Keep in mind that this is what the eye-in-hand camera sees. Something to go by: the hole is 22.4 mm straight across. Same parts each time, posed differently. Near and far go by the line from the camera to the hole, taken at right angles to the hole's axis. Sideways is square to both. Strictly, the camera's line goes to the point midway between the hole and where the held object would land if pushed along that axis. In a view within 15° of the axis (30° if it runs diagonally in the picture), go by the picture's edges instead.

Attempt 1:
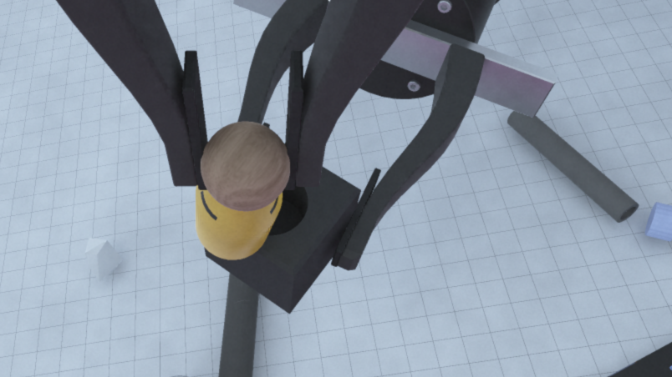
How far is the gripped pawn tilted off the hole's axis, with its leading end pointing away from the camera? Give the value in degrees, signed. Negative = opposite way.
14
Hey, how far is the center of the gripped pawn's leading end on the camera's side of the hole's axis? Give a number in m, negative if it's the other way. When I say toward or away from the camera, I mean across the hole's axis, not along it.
0.0087
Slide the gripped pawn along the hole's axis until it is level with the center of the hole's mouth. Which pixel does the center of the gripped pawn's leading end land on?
(232, 228)
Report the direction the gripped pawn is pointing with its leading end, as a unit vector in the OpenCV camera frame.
[-0.08, 0.23, 0.97]

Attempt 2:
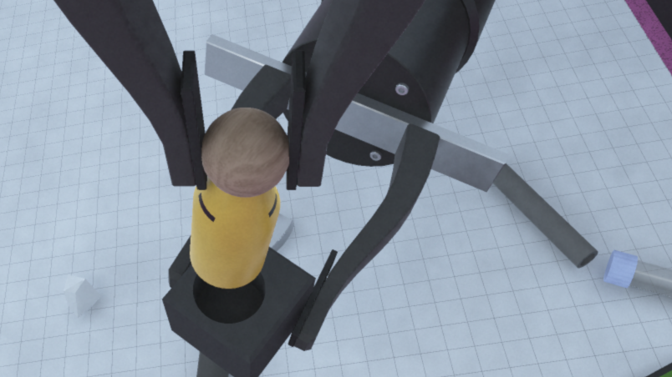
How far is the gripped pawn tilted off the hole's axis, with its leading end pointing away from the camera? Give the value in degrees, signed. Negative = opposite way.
0
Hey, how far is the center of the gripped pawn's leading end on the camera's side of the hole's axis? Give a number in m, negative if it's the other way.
-0.0002
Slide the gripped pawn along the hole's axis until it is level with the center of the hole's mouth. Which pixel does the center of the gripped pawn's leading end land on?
(229, 288)
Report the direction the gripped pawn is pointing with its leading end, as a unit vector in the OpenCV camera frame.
[-0.11, 0.45, 0.89]

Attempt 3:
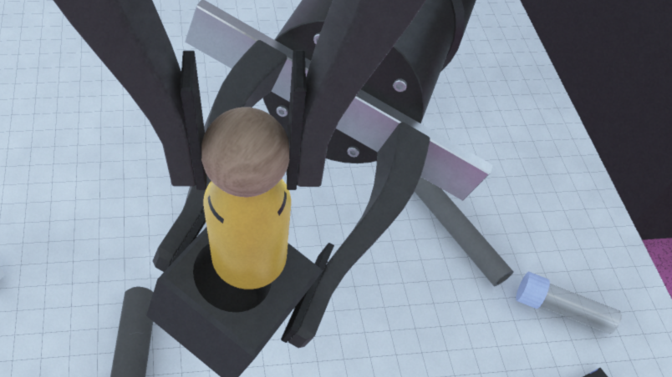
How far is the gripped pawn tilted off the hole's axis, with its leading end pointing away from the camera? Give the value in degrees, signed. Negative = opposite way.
6
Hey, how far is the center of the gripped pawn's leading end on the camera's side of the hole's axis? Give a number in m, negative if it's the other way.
-0.0049
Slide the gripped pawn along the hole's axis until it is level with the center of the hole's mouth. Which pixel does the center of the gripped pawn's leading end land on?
(244, 262)
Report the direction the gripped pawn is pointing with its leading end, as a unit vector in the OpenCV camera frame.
[0.01, 0.45, 0.89]

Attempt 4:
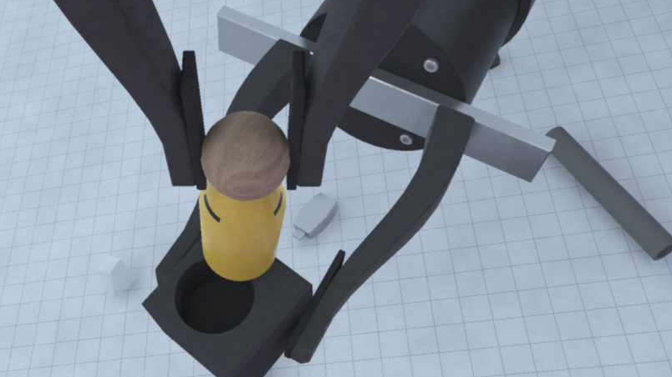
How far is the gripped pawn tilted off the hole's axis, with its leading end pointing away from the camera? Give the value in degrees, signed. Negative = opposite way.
4
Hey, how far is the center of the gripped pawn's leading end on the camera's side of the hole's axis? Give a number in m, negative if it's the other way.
-0.0089
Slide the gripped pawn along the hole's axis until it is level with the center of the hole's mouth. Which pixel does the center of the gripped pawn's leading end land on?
(241, 253)
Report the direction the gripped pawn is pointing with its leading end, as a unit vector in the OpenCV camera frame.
[-0.04, 0.39, 0.92]

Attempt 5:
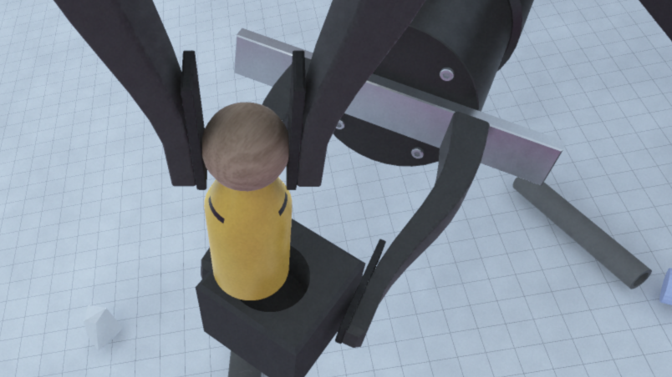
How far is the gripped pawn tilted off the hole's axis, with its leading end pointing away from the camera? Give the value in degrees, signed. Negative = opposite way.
-1
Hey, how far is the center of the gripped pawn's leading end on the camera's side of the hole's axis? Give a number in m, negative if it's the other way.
-0.0001
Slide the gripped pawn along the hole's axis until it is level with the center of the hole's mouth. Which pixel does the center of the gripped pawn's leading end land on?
(251, 275)
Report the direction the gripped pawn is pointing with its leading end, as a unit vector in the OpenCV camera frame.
[0.02, 0.54, 0.84]

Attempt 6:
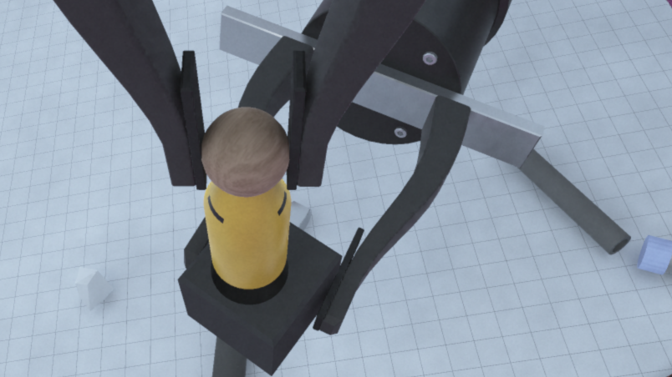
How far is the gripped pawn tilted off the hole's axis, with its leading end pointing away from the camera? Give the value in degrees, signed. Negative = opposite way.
0
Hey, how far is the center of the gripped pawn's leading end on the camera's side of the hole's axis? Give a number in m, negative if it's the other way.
0.0000
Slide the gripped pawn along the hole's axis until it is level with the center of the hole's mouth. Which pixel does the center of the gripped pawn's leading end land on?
(249, 267)
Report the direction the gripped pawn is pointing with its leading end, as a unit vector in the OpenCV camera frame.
[0.01, 0.45, 0.89]

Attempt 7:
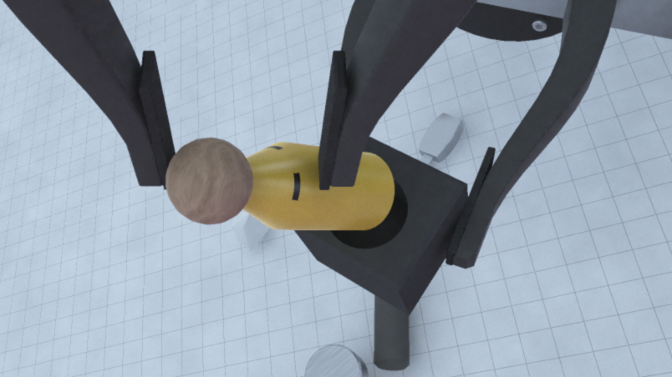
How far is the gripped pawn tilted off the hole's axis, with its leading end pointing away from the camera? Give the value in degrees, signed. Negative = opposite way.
4
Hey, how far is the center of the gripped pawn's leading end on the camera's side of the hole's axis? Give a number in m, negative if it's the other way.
-0.0021
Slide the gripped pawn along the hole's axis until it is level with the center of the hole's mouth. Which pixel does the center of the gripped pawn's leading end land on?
(367, 201)
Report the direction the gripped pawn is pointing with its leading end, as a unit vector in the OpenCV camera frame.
[0.74, 0.01, 0.68]

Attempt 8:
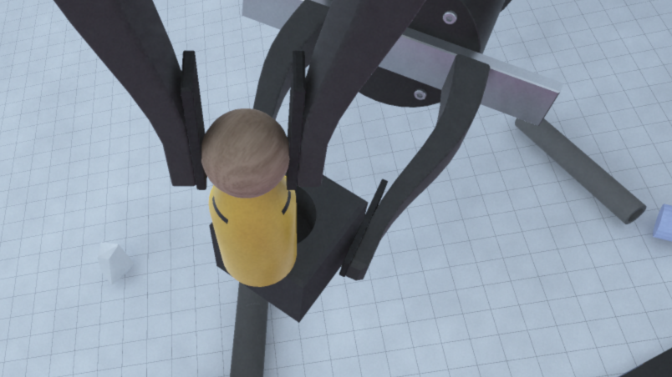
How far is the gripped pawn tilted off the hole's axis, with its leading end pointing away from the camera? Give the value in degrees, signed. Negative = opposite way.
1
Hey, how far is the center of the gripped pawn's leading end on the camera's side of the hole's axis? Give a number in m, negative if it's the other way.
0.0163
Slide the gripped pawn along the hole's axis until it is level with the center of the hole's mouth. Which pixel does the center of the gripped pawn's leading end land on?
(259, 264)
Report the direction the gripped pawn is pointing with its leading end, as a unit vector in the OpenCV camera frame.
[0.06, 0.43, 0.90]
